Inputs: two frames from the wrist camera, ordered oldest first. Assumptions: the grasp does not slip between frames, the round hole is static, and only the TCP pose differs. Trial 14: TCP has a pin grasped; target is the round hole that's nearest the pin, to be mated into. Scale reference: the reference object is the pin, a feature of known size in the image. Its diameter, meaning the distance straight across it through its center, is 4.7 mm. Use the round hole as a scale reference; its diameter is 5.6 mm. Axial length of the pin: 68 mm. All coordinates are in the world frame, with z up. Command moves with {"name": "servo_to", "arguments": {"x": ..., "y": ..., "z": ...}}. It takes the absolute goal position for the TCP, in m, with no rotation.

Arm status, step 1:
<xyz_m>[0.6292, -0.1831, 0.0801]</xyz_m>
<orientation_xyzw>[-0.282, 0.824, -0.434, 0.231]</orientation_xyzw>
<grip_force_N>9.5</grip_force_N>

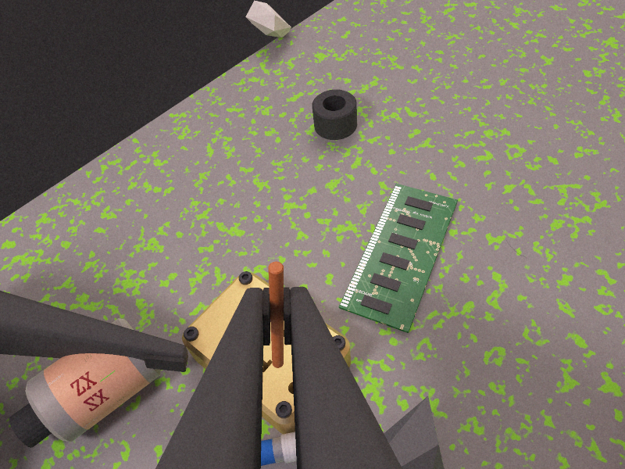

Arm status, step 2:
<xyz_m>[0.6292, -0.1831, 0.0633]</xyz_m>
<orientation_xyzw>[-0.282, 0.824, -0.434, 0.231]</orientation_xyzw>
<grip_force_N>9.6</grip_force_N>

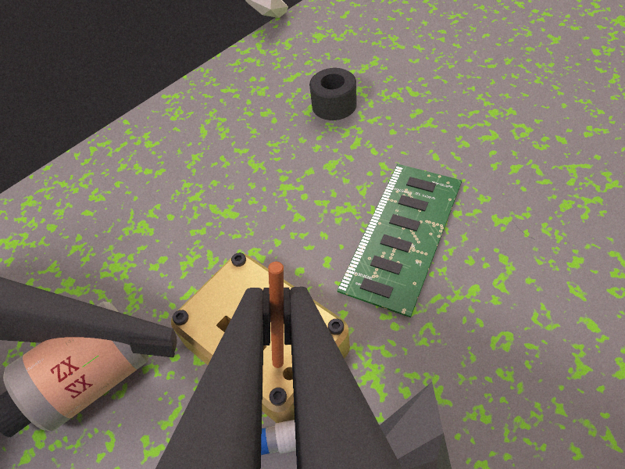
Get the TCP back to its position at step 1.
{"name": "servo_to", "arguments": {"x": 0.6292, "y": -0.1831, "z": 0.0801}}
